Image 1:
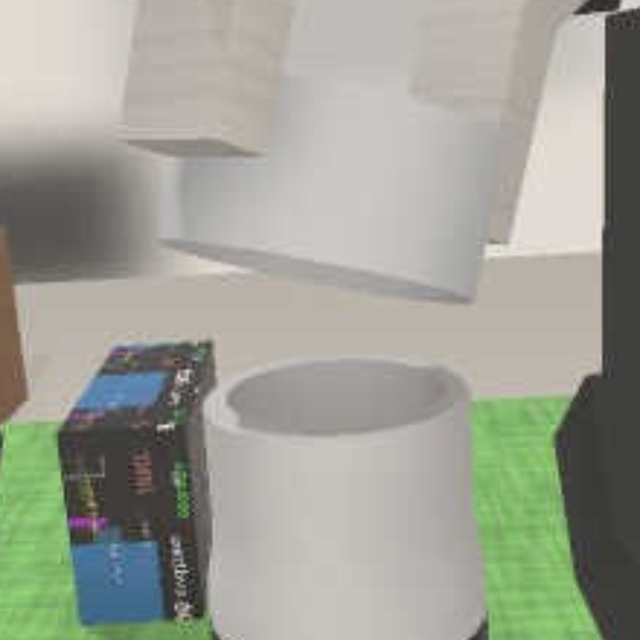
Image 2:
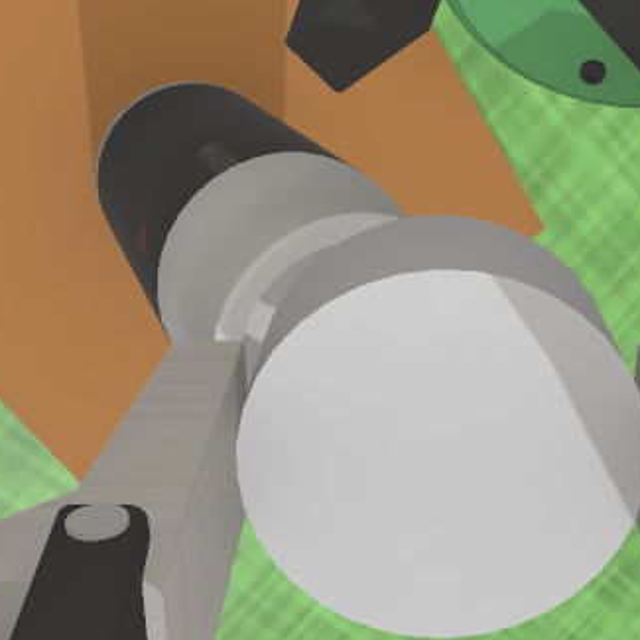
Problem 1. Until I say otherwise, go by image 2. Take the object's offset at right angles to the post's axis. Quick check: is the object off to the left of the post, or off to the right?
It's off to the right.
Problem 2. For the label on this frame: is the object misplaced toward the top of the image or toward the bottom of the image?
Top
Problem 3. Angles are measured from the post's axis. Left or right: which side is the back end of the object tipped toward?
Left
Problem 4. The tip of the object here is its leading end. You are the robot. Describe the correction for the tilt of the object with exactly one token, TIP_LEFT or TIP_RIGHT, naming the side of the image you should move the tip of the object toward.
TIP_LEFT
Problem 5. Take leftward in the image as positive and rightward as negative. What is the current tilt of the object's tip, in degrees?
-20°
